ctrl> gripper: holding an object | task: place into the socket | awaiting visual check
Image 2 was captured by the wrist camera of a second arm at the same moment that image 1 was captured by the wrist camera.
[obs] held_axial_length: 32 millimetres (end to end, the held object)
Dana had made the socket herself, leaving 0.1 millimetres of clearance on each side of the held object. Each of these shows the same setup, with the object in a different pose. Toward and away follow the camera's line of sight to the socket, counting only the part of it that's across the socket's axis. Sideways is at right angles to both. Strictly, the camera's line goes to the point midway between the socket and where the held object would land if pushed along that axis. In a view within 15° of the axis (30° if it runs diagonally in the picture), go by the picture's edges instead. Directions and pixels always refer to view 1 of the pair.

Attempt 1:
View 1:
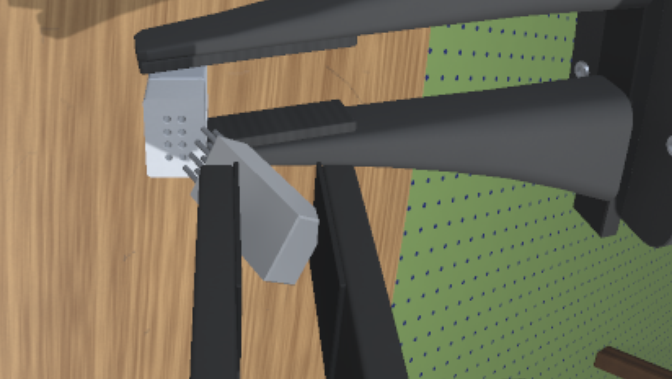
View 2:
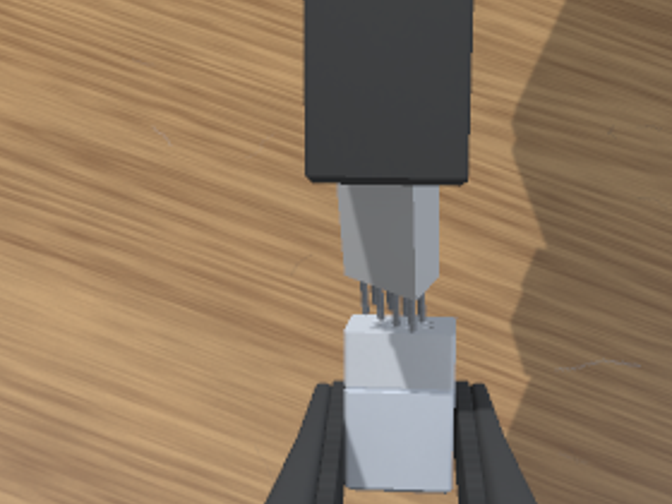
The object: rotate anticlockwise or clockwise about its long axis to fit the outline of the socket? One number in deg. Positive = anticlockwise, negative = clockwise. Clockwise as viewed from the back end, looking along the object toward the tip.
28

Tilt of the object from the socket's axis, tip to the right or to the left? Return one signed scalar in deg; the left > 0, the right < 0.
27

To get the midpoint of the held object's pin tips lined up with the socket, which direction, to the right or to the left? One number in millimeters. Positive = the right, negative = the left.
-4.5
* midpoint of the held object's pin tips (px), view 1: x=200, y=149
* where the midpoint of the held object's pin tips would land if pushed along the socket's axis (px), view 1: x=200, y=143
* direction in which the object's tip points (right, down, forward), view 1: [-0.45, -0.48, 0.75]

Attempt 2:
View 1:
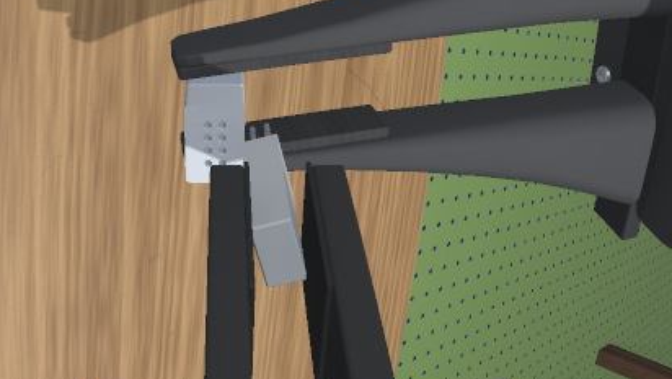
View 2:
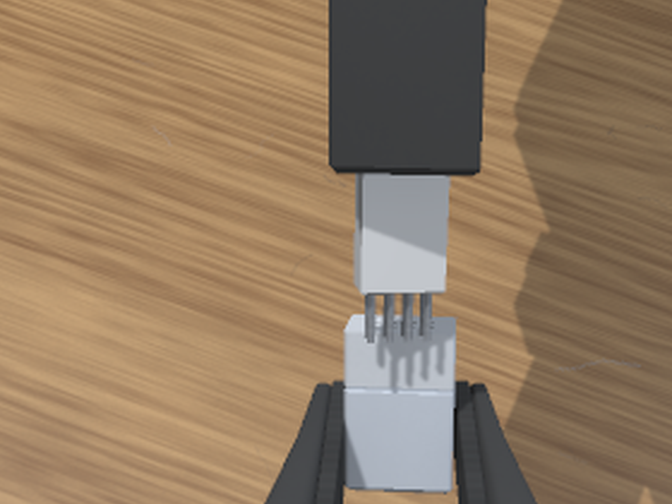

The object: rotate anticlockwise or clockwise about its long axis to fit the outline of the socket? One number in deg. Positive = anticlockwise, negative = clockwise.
-15

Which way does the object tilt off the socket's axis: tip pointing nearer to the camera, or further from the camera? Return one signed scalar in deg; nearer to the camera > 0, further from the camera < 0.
-1

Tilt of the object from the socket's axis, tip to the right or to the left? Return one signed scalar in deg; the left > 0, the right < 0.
1

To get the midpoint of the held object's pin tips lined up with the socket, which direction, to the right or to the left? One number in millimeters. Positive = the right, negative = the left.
-8.7
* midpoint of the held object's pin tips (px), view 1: x=264, y=145
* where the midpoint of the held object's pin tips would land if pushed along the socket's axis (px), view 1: x=264, y=145
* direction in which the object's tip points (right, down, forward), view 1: [-0.02, -0.52, 0.85]

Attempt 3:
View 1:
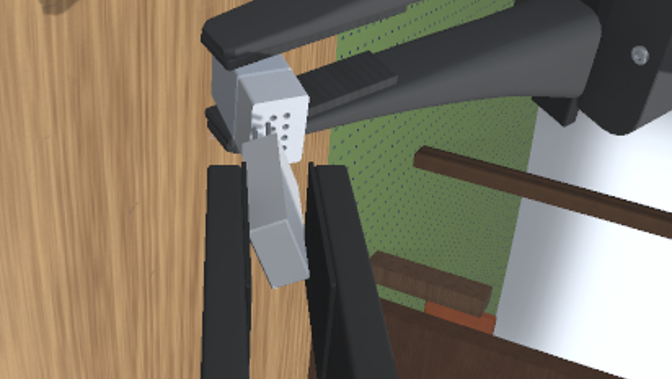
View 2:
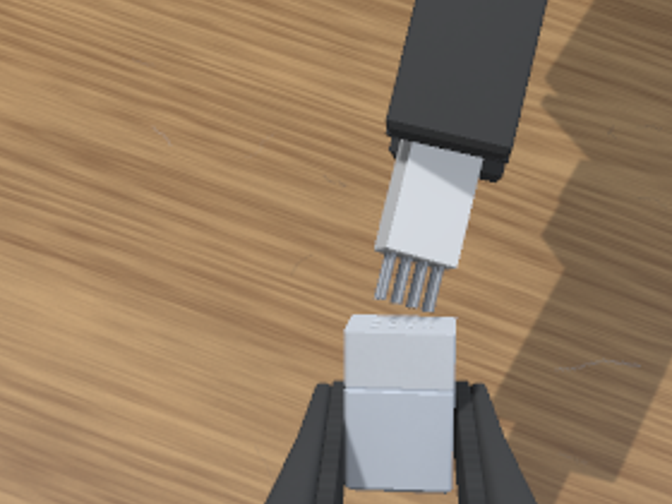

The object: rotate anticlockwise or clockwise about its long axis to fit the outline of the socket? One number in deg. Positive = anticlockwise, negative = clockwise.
-21

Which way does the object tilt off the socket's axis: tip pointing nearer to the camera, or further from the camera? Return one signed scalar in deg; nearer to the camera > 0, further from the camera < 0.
-19

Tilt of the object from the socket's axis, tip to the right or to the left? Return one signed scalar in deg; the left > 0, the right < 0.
-11

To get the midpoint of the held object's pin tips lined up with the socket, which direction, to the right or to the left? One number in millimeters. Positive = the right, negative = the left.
2.4
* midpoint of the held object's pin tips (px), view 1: x=268, y=144
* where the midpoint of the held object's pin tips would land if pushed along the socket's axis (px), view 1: x=264, y=136
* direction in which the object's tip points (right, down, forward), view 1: [0.00, -0.53, 0.85]

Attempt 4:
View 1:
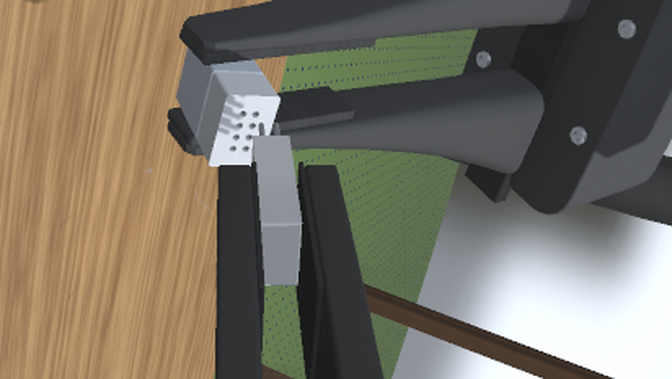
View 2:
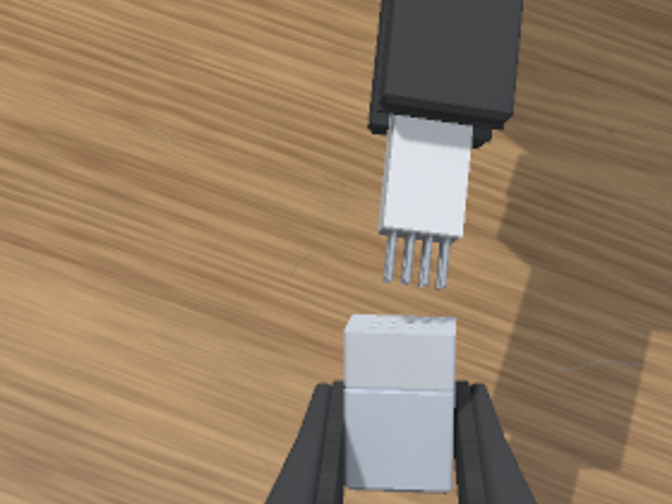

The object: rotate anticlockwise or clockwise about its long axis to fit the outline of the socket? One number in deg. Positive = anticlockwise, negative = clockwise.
-12

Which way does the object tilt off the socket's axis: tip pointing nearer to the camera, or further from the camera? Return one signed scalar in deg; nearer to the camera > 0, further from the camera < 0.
-15

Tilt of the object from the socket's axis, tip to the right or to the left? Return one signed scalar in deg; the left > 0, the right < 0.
-12

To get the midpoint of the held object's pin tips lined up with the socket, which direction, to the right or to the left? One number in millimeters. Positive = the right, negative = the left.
-2.6
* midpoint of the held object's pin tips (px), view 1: x=268, y=144
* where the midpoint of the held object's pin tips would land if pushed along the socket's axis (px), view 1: x=255, y=124
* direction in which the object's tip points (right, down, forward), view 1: [0.00, -0.53, 0.85]

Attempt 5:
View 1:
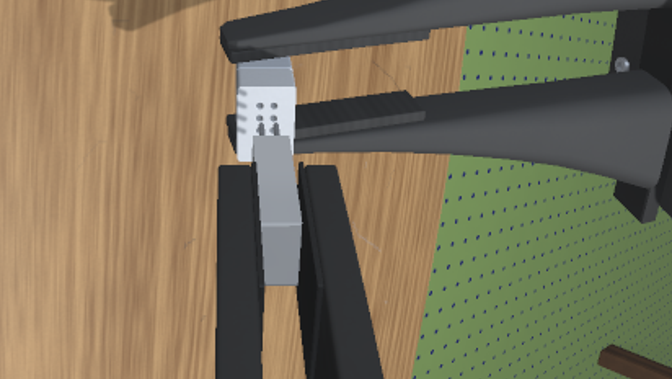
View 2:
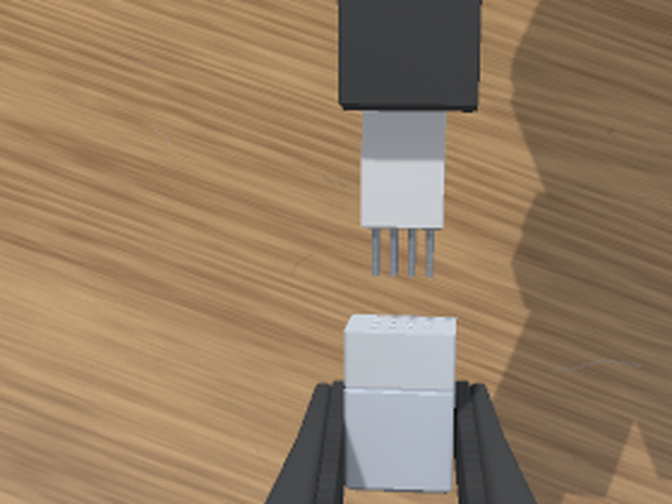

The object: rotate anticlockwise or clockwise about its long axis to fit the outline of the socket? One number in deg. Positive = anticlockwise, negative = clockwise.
0

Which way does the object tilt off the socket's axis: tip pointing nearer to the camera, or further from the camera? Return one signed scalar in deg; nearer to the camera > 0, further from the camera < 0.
0

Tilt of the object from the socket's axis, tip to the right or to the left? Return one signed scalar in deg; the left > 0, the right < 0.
0

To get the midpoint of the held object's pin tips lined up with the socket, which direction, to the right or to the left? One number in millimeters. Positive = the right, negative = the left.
0.0
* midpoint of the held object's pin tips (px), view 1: x=268, y=144
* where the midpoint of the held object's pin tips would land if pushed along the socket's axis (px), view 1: x=266, y=124
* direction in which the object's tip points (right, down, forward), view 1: [0.00, -0.53, 0.85]

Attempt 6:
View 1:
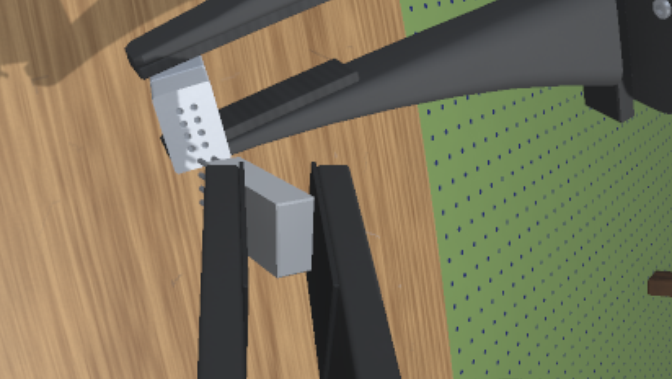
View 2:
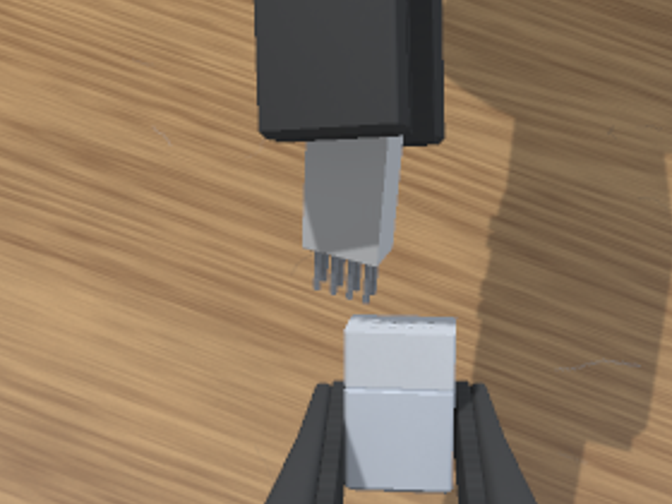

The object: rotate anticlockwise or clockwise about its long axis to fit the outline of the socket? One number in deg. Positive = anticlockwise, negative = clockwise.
15

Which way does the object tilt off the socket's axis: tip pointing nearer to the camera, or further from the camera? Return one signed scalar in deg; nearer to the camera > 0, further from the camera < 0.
-7

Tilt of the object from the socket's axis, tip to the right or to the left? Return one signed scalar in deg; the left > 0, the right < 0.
18

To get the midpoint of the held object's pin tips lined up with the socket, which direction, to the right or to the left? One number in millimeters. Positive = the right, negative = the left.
-0.4
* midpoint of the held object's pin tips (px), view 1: x=207, y=180
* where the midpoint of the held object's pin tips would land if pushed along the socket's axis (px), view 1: x=204, y=168
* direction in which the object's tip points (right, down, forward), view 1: [-0.40, -0.26, 0.88]
